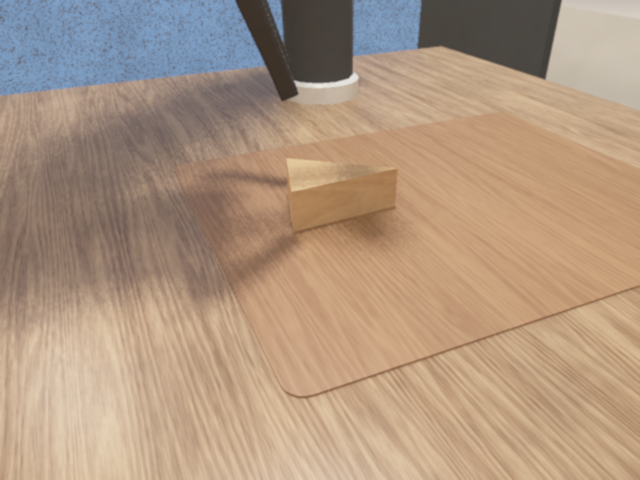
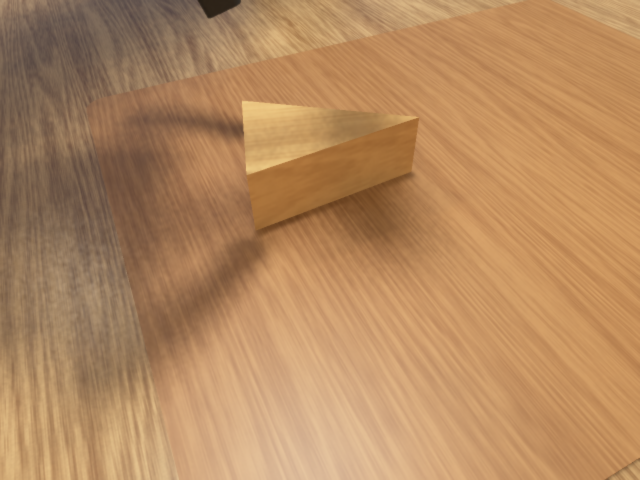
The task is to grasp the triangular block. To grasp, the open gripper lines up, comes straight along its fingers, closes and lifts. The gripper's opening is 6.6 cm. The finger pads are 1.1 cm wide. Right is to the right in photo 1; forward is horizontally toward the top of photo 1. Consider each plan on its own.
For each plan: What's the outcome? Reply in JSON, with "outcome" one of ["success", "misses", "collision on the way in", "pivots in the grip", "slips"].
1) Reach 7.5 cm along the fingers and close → {"outcome": "collision on the way in"}
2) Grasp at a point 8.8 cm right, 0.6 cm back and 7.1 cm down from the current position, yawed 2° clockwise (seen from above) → {"outcome": "misses"}
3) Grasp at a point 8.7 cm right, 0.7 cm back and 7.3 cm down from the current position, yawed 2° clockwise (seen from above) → {"outcome": "misses"}
